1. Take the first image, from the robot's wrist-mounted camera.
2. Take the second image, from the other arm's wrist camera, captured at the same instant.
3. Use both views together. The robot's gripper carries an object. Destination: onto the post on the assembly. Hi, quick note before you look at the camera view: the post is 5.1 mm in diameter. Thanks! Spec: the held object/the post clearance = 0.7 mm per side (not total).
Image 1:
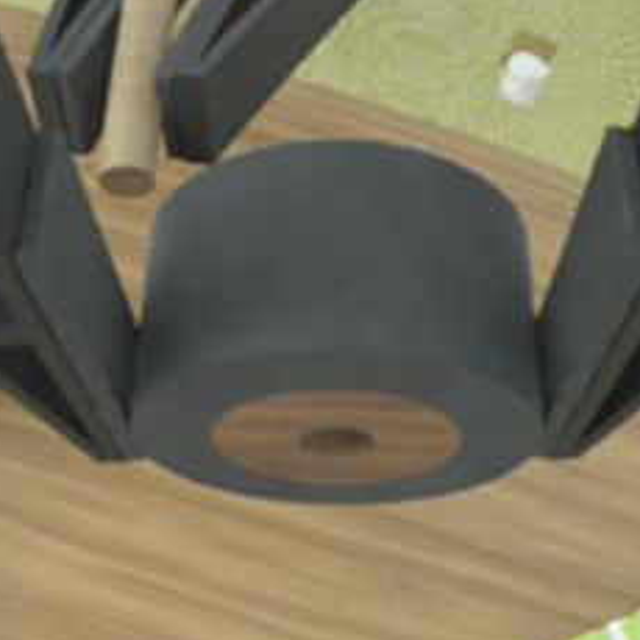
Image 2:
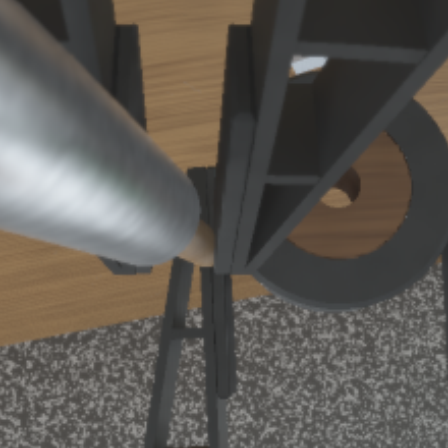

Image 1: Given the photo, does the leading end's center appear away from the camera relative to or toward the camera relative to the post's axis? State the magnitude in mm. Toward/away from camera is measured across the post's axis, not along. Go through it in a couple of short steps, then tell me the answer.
Leading end at (338, 249), post at (126, 182)
Gap along the axis ≈ 2.7 mm
Pushed straight on, it lands at (338, 225)
Its miss has a component of 35.7 px away from the camera
Scale that way ≈ 6.12 px/mm
Offset = 35.7 / 6.12 = 5.8 mm
So: Away, 5.8 mm
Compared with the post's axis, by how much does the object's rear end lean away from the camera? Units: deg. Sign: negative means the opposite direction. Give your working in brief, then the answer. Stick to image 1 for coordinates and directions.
Leading end at (338, 249)
10 mm back along its center line: (337, 345)
If it were straight, that would be at (339, 346)
The difference has a component of 0.9 px toward the camera
At about 5.11 px/mm, that's 0.9 / 5.11 = 0.2 mm
Its rear end leans asin(0.2 / 10) = 1° that way, so its leading end points away from the camera
So: -1
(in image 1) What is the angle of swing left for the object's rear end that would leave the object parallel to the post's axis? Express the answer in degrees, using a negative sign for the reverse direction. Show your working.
Leading end at (338, 249)
10 mm back along its center line: (337, 345)
If it were straight, that would be at (339, 346)
The difference has a component of 2.5 px left
At about 11.36 px/mm, that's 2.5 / 11.36 = 0.2 mm
Its rear end leans asin(0.2 / 10) = 1° that way, so its leading end points right
So: -1
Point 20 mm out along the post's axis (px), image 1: (107, 390)
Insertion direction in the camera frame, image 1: [-0.01, -0.97, 0.24]
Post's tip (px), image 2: (206, 248)
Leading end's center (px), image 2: (337, 184)
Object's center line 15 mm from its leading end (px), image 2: (333, 203)
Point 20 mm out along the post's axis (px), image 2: (224, 259)
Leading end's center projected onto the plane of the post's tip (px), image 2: (337, 180)
